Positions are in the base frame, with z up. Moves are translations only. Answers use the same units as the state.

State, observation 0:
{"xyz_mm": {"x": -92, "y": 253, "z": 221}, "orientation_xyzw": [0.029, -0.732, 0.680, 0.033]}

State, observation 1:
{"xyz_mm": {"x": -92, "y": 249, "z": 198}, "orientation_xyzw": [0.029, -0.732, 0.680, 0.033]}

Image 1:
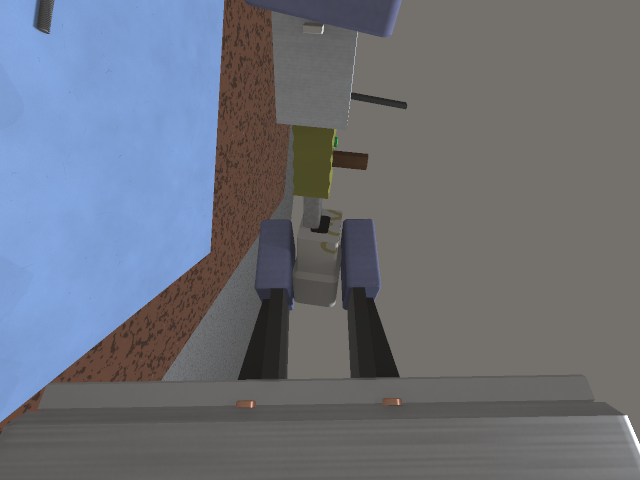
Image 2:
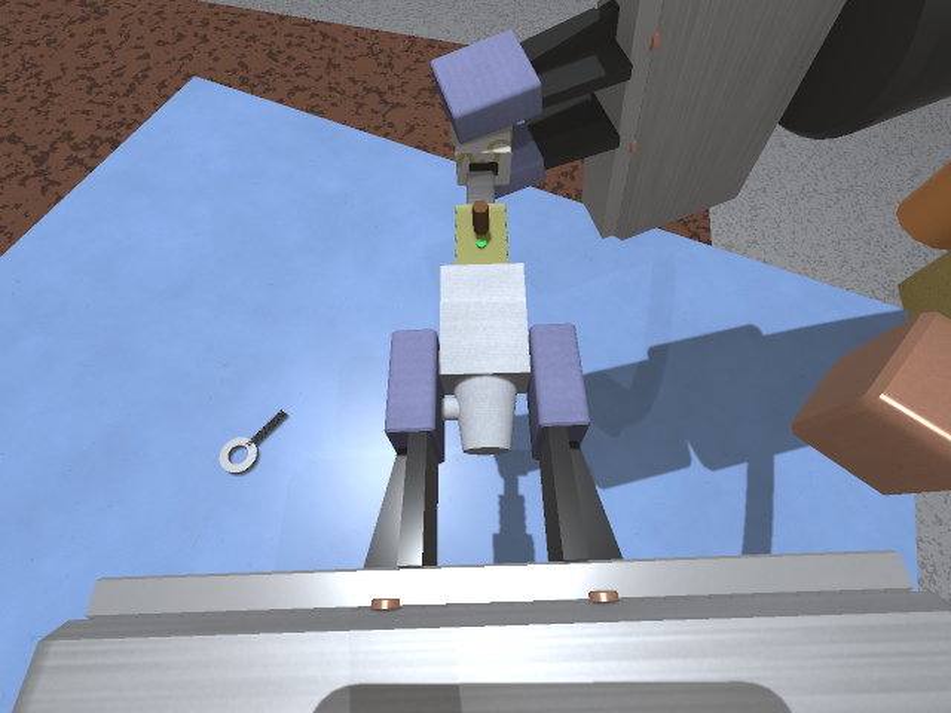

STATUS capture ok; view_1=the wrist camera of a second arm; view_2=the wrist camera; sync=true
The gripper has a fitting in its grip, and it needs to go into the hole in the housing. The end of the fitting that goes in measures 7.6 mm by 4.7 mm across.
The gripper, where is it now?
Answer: {"x": -92, "y": 249, "z": 198}

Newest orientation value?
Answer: [0.029, -0.732, 0.680, 0.033]

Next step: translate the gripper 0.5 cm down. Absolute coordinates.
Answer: {"x": -92, "y": 249, "z": 193}

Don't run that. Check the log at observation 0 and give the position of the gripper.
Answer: {"x": -92, "y": 253, "z": 221}
